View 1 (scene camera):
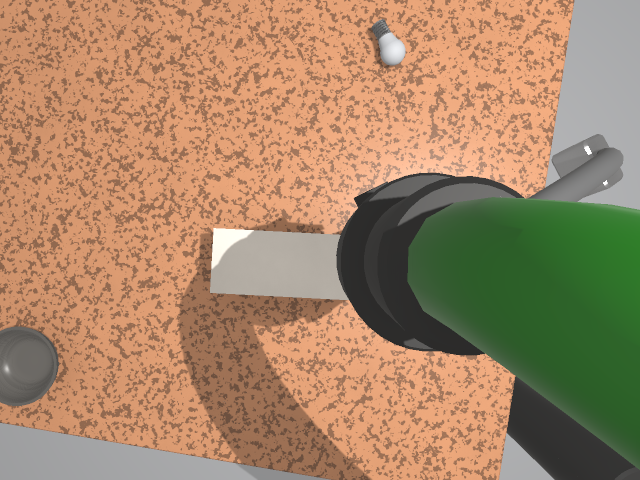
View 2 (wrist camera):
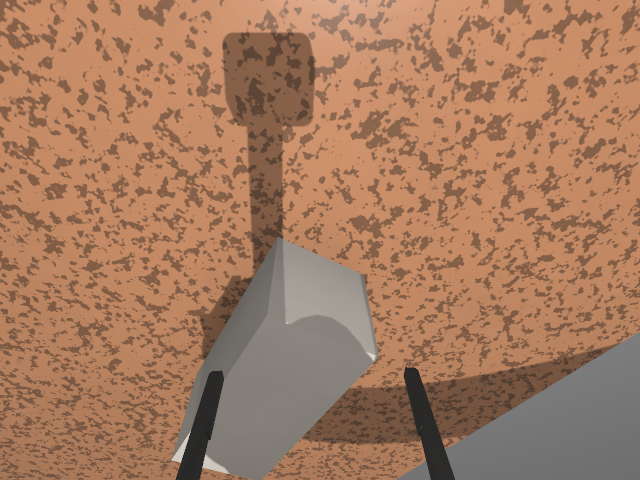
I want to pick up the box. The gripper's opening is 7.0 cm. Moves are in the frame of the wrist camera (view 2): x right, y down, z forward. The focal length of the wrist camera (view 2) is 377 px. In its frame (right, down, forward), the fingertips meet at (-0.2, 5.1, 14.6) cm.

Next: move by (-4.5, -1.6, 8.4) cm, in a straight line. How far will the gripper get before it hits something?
About 5.0 cm
